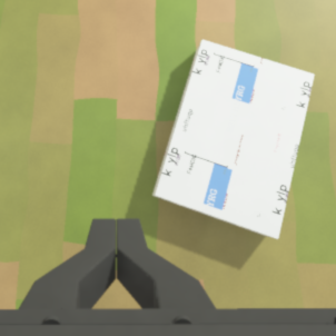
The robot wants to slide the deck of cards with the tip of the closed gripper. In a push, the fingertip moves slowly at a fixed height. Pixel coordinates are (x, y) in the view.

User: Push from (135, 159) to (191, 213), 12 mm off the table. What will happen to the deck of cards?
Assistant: It slides, and turns counterclockwise by about 30° (seen from above).
